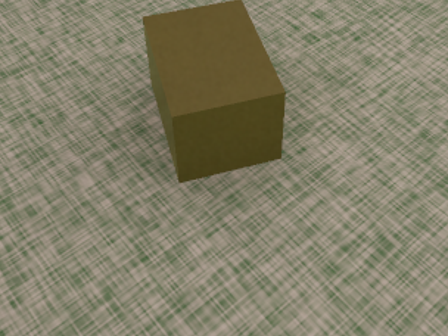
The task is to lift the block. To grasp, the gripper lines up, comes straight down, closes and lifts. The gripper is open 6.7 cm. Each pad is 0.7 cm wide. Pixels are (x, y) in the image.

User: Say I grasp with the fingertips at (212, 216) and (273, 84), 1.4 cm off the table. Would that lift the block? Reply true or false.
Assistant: false
